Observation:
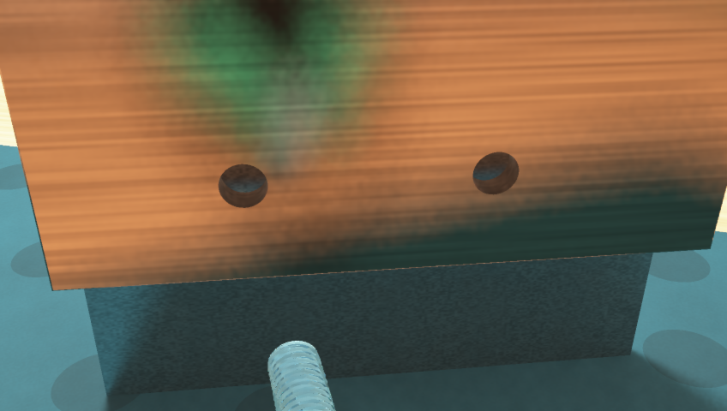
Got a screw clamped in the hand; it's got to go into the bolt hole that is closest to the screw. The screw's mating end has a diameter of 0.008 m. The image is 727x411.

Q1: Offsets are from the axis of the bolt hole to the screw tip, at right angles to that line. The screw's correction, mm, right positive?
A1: -8 mm
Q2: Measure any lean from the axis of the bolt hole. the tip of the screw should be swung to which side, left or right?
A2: right
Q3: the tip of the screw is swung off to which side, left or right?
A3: left
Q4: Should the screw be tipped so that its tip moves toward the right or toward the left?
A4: Its tip should move toward the right.
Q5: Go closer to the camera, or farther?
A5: Closer.
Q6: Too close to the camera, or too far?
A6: Too far.
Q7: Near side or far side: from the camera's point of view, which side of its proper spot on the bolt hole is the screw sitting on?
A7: Far side
